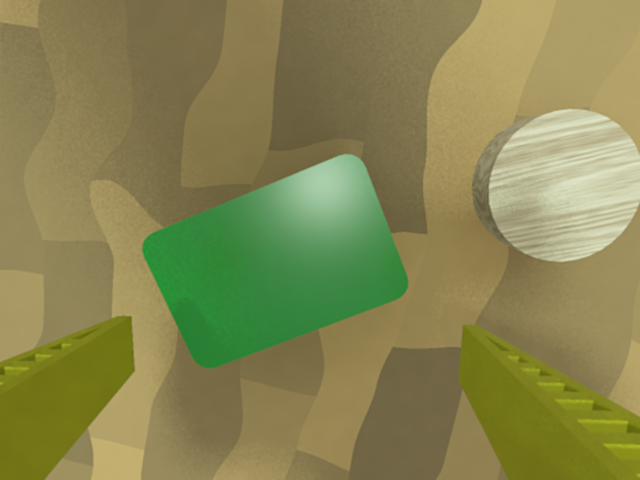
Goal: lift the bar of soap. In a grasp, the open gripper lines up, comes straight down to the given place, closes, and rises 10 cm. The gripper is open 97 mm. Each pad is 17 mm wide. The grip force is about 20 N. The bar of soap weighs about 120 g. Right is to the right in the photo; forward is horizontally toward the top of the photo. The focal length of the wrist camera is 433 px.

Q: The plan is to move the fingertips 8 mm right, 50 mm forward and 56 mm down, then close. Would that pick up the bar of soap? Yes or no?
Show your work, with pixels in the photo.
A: Open fingertips: (206, 170) and (446, 174)
Their height above the table: 15 mm
Way in: clear.
The fingers overlap it by 12 mm from their tips.
They meet a corner or a slope.
That's too steep for friction to hold.
Answer: No

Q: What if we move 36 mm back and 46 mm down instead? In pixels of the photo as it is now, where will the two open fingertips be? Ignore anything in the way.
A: (190, 380) and (423, 387)

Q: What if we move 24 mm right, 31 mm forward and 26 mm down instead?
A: (230, 229) and (514, 235)

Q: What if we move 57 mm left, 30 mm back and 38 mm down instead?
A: (39, 373) and (281, 380)

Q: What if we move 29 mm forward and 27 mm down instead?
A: (162, 233) and (442, 239)

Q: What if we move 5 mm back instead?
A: (134, 359) and (459, 368)

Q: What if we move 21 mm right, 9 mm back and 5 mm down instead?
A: (209, 366) and (524, 375)

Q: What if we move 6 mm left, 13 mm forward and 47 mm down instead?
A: (168, 264) and (411, 269)
